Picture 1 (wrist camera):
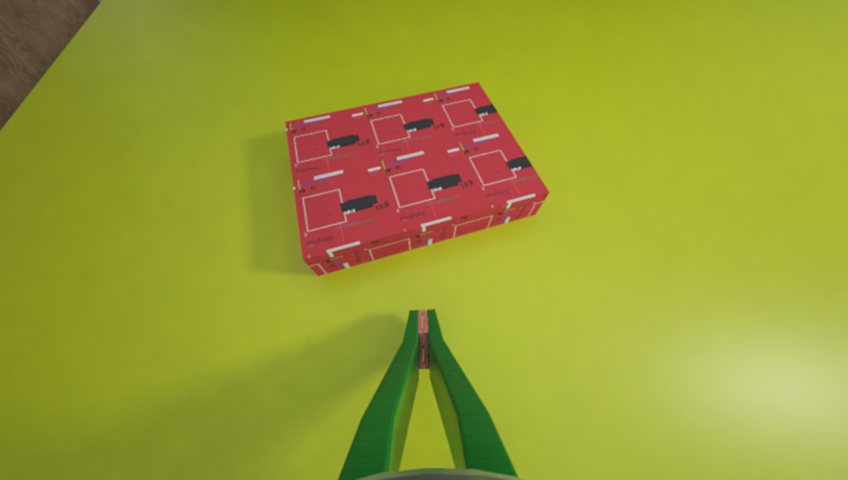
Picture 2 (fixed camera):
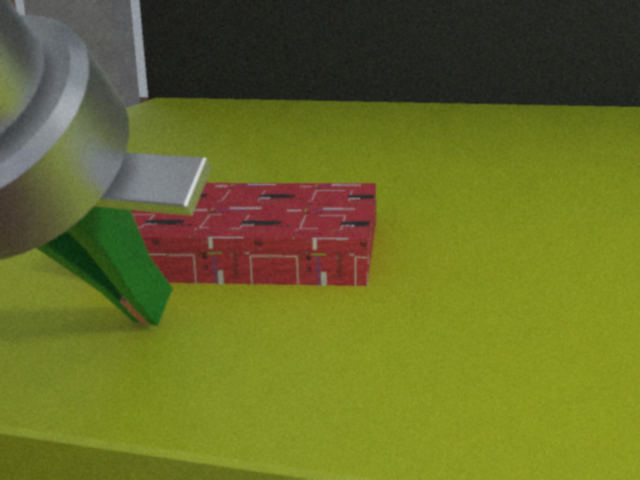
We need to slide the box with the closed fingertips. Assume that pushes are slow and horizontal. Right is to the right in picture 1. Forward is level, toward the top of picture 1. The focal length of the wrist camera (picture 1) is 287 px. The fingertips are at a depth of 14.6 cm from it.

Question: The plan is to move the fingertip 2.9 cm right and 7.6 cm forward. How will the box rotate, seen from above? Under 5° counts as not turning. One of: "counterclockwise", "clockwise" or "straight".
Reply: counterclockwise

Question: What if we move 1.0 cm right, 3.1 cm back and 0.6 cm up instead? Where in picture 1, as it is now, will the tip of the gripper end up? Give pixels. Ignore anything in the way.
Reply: [445, 395]
